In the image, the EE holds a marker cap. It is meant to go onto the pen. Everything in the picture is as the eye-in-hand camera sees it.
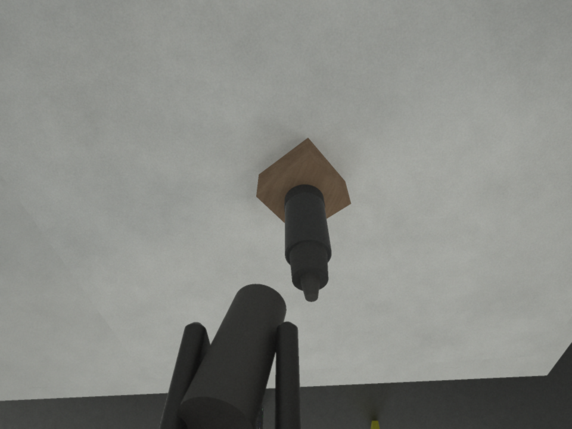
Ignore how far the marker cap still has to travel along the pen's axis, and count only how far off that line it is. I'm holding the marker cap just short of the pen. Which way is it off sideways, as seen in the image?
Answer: Left.
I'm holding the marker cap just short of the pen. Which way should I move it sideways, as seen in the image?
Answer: Right.
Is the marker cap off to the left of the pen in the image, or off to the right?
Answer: It's off to the left.
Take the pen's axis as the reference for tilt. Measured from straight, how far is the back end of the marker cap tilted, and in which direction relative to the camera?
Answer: 14°, toward the camera
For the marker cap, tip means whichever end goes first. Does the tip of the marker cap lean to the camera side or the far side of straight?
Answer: It leans to the far side, by 14°.
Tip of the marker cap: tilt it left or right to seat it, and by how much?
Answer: Left by 10°
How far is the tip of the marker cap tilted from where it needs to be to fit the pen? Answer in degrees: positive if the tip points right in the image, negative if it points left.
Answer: +10°
